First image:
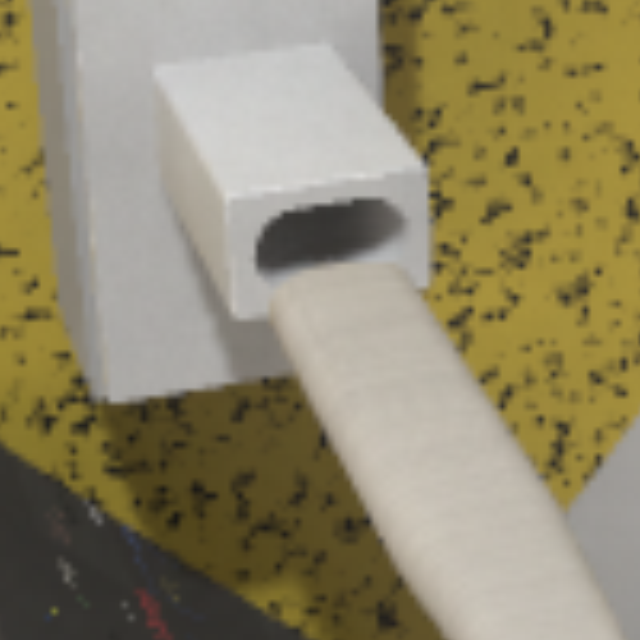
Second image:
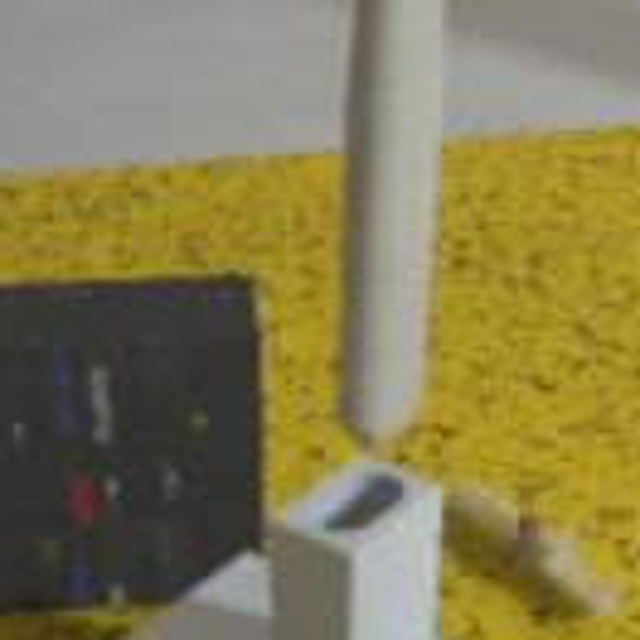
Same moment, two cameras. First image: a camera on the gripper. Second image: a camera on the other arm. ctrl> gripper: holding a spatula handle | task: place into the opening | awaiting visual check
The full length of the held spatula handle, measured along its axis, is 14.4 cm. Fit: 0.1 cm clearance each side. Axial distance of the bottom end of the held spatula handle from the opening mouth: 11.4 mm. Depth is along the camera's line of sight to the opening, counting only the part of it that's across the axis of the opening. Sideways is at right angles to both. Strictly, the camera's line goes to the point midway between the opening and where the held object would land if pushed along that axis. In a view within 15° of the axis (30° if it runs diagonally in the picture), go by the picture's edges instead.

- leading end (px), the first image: (331, 285)
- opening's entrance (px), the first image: (331, 244)
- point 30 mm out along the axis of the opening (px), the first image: (413, 369)
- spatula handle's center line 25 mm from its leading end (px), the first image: (396, 397)
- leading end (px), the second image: (377, 432)
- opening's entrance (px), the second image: (357, 501)
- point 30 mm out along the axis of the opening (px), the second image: (361, 329)
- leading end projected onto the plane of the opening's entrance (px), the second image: (375, 494)
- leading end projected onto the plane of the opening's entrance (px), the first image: (303, 240)
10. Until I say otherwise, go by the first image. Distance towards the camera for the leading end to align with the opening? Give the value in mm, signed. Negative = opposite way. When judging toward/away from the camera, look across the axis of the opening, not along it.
-2.5
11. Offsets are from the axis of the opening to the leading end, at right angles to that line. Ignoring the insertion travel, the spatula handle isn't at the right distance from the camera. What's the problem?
It's too close to the camera.
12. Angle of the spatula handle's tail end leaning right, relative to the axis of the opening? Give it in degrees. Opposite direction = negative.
-1
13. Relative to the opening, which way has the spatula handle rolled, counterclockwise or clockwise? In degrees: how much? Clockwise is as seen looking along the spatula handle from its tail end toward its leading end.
1° counterclockwise
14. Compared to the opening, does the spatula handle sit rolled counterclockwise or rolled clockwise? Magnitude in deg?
1° counterclockwise
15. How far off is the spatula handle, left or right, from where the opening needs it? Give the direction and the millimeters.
2.4 mm left
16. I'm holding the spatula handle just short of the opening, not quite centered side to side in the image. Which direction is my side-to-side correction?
Rightward.
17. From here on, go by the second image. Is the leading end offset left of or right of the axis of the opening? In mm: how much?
2.8 mm right
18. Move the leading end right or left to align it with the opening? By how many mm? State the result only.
2.8 mm left
